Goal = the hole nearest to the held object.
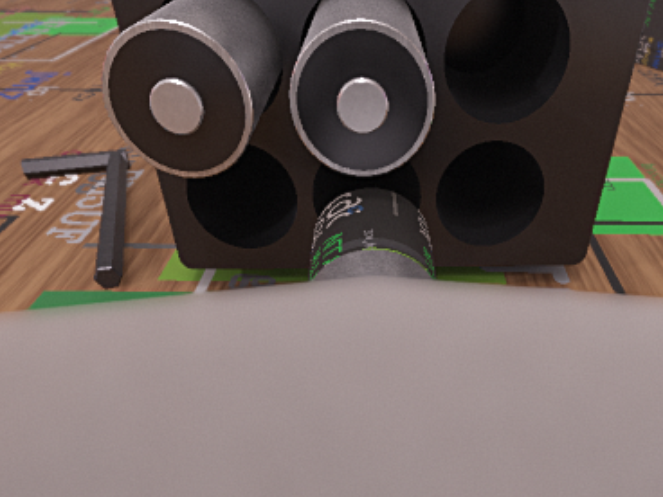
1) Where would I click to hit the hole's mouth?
(366, 197)
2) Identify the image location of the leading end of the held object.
(371, 243)
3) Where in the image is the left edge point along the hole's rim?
(312, 197)
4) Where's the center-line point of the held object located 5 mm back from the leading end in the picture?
(371, 257)
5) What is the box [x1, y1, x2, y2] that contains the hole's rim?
[312, 141, 420, 246]
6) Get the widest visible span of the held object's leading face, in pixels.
116 px
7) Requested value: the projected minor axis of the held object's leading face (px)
105 px
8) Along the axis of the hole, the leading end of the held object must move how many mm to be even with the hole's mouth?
23.6 mm
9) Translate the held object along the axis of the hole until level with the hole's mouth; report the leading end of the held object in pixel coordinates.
(371, 191)
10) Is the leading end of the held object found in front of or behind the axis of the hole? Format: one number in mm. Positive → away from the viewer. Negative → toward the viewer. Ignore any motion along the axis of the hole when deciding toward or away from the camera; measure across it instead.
-1.4
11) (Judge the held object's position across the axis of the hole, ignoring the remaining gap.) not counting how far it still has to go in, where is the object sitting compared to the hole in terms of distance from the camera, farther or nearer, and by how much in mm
nearer, 1.4 mm
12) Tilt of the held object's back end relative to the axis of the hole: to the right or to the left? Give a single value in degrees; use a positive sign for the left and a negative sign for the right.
-0.3
